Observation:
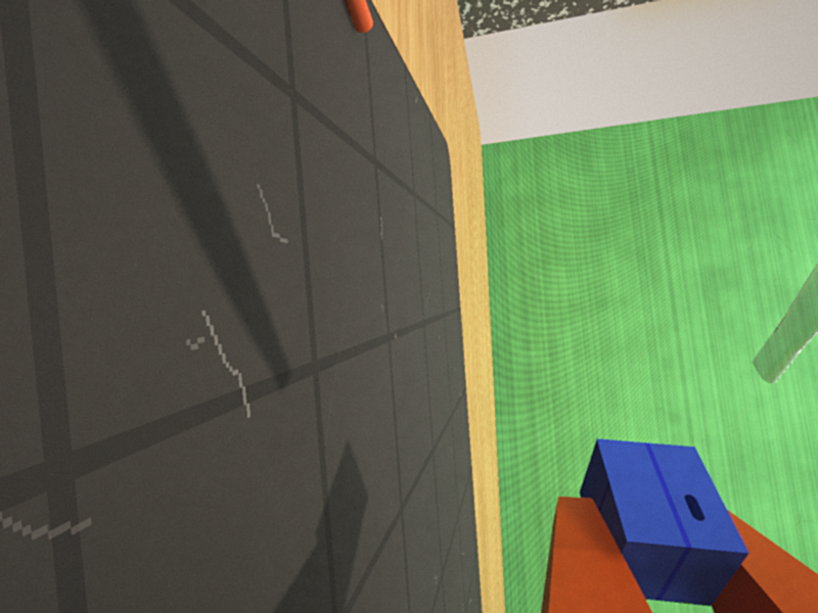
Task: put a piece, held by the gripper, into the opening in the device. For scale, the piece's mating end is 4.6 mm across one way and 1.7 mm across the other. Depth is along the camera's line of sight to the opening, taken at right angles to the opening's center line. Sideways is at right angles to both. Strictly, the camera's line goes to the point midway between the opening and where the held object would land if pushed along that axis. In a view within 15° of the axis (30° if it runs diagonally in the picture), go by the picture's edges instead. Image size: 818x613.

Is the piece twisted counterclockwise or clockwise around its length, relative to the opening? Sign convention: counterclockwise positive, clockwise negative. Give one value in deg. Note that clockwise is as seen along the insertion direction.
-3
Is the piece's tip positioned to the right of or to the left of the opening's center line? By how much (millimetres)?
0.6 mm left
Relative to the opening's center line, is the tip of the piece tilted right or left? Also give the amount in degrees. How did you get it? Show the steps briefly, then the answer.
Tip at [763, 371]
10 mm back along its center line: [808, 312]
If it were straight, that would be at [797, 309]
The difference has a component of 11.3 px right
At about 10.4 px/mm, that's 11.3 / 10.4 = 1.1 mm
Its tail end leans asin(1.1 / 10) = 6° that way, so its tip points left
Answer: 6° left
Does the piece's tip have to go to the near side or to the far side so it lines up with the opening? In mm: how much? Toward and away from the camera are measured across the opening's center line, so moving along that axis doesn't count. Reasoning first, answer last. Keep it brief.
Tip at [763, 371], opening at [694, 507]
Gap along the axis ≈ 27.1 mm
Pushed straight in, it lands at [694, 497]
Its miss has a component of 8.1 px to the far side
Scale that way ≈ 4.41 px/mm
Offset = 8.1 / 4.41 = 1.8 mm
Answer: 1.8 mm to the near side
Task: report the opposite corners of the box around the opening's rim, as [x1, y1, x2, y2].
[684, 494, 704, 521]
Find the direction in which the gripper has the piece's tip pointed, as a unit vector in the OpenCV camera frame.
[-0.10, 0.80, 0.60]
